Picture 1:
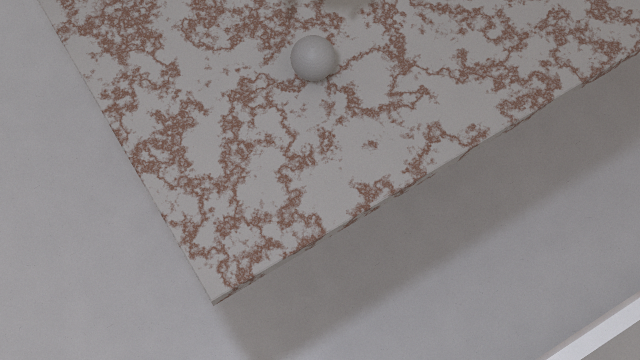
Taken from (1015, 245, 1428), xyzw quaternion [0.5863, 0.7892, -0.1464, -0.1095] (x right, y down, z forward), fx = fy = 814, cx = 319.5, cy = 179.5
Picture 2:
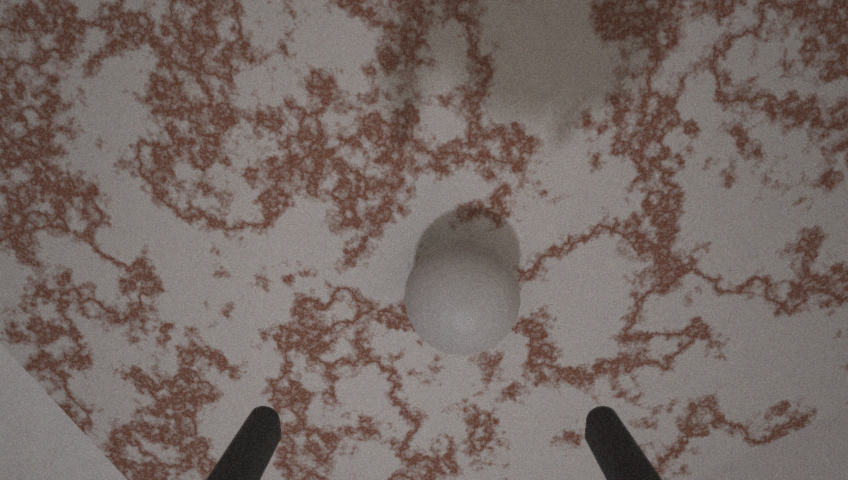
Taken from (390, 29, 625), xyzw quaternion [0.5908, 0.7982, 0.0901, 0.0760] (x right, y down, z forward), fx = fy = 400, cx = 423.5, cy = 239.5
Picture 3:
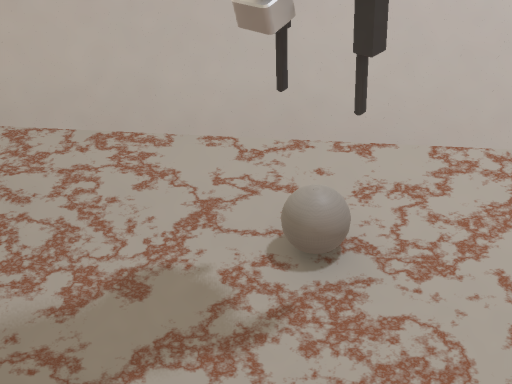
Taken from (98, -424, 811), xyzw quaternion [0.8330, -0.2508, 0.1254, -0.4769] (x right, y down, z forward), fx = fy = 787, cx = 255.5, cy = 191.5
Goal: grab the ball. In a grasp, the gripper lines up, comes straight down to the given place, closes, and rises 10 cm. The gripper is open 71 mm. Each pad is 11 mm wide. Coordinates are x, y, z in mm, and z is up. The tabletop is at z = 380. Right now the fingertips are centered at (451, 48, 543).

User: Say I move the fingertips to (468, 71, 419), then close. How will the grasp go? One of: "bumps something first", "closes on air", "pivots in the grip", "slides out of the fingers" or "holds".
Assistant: holds

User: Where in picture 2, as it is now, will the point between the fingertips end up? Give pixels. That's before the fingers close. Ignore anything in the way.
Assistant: (462, 305)
